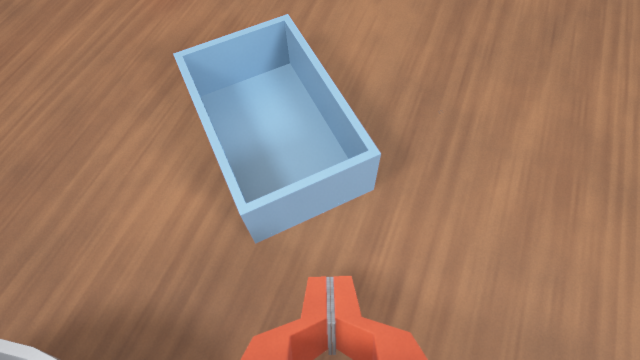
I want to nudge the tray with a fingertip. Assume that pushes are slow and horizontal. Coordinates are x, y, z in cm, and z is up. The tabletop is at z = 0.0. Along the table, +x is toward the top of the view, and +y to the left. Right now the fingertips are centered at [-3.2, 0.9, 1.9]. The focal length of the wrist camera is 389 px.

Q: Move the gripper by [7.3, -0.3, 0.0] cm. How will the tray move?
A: It slides, and turns counterclockwise by about 15° (seen from above).

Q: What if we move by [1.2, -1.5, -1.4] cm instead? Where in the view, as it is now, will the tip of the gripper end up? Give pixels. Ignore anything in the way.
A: [363, 271]

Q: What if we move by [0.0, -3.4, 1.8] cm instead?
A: [420, 280]

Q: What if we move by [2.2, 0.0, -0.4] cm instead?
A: [329, 242]

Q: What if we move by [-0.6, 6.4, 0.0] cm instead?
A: [174, 306]
